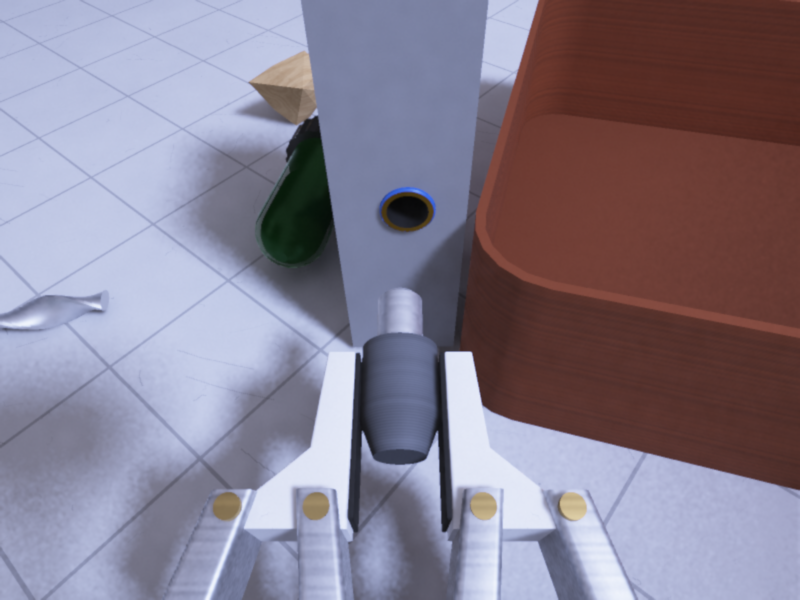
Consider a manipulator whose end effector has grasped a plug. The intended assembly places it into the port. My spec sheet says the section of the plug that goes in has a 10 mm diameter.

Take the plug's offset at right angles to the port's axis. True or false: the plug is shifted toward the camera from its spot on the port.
False
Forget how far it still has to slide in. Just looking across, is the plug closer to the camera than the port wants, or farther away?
farther away
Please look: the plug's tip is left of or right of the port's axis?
left
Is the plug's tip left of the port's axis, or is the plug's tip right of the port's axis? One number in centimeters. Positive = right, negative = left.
-0.18
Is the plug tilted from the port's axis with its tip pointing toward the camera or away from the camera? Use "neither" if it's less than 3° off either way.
toward
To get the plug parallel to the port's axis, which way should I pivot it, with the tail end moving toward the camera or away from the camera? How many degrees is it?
toward, 7°
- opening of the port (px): (407, 212)
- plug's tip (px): (400, 296)
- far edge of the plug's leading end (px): (400, 304)
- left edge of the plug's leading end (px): (384, 296)
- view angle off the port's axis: 41°
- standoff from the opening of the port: 2.28 cm
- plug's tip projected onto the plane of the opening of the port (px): (400, 228)
